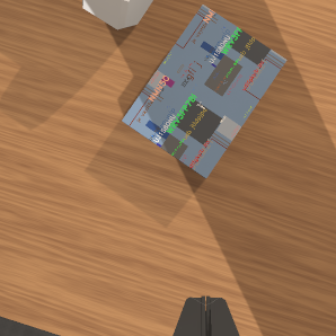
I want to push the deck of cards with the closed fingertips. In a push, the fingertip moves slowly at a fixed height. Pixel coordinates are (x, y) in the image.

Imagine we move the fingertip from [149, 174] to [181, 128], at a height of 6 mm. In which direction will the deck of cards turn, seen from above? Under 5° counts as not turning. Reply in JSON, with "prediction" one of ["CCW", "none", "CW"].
{"prediction": "none"}
